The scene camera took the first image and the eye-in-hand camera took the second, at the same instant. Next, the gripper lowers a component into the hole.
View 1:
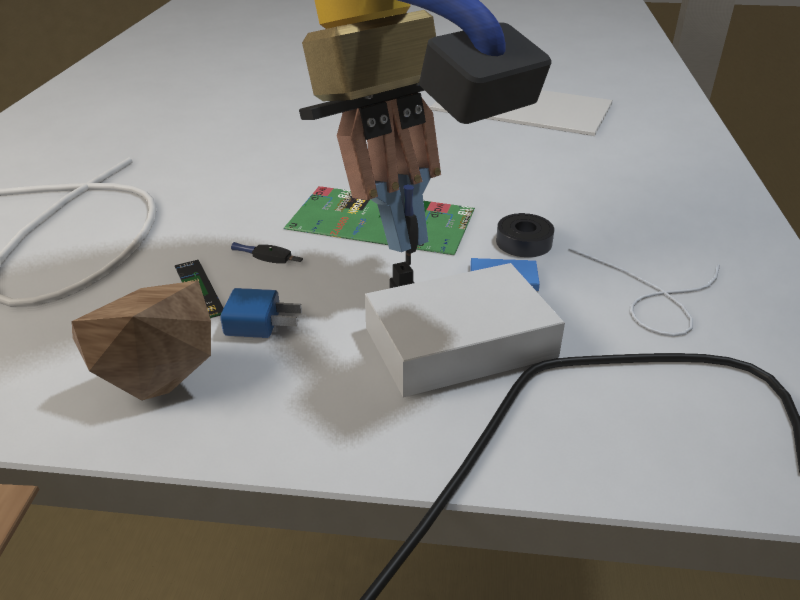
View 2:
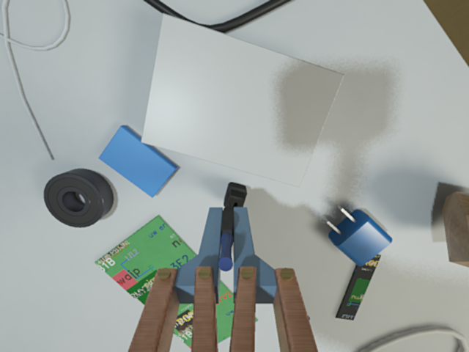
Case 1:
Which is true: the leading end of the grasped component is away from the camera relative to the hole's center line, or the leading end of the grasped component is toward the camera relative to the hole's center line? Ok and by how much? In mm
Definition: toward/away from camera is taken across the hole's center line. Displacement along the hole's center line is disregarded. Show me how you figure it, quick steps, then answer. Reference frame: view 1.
View 1: tip at (408, 263), hole at (403, 267)
View 2: tip at (229, 206), hole at (235, 205)
Let g be the gap along the axis, d the offset away from view 1's camera, and s the offset to the right in view 1
s ≈ 3.1 mm
In view 1 it looks 2.5 mm out along the axis: 0.84 g + 0.55 d = 2.5
In view 2 it looks -3.9 mm across the axis (right is positive): -0.61 d - 0.79 s = -3.9
Solving: g = 1.4 mm, d = 2.4 mm
Answer: Away, 2.4 mm

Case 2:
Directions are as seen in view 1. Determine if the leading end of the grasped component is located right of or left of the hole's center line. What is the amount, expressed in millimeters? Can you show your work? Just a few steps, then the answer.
Tip at (408, 263), hole at (403, 267)
Gap along the axis ≈ 1.5 mm
Pushed straight in, it lands at (408, 265)
Its miss has a component of 5.1 px right
Scale that way ≈ 1.63 px/mm
Offset = 5.1 / 1.63 = 3.1 mm
Answer: Right, 3.1 mm
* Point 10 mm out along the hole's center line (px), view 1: (403, 253)
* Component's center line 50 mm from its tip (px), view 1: (408, 190)
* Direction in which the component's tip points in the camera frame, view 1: [0.00, 0.81, 0.59]
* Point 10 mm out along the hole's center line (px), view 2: (235, 213)
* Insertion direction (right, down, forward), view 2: [0.00, -0.28, 0.96]
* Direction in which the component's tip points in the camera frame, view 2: [0.00, -0.28, 0.96]
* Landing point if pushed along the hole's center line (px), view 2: (229, 205)

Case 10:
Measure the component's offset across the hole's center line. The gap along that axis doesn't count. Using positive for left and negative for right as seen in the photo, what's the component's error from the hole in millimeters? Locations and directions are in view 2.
+3.9 mm
